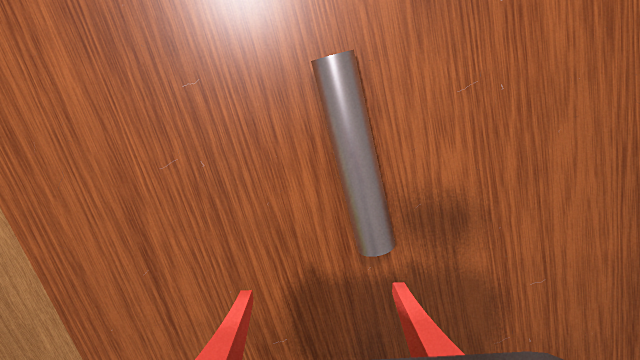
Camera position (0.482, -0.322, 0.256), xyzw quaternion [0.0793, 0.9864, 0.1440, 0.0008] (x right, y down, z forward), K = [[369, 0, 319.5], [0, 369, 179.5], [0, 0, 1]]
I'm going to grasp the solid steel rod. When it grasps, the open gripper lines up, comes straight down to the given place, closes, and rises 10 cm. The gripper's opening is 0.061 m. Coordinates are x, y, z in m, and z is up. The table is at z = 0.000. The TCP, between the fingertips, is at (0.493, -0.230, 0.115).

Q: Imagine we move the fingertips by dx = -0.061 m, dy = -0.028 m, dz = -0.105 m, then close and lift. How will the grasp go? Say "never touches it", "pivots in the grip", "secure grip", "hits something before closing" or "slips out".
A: hits something before closing

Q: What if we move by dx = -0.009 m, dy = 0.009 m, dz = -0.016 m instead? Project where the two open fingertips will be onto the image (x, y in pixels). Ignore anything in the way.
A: (279, 288) and (405, 281)

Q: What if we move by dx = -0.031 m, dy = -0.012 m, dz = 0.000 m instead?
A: (319, 260) and (462, 252)

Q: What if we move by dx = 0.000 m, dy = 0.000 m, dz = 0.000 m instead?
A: (253, 295) and (392, 287)

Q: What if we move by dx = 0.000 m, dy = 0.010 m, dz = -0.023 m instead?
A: (263, 284) and (384, 278)

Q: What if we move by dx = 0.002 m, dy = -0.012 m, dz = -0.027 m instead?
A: (252, 242) and (374, 236)

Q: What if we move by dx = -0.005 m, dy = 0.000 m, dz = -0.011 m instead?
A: (267, 279) and (398, 272)

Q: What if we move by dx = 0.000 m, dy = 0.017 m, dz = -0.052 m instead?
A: (272, 268) and (376, 263)

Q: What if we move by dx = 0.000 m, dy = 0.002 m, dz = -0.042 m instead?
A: (266, 252) and (377, 247)
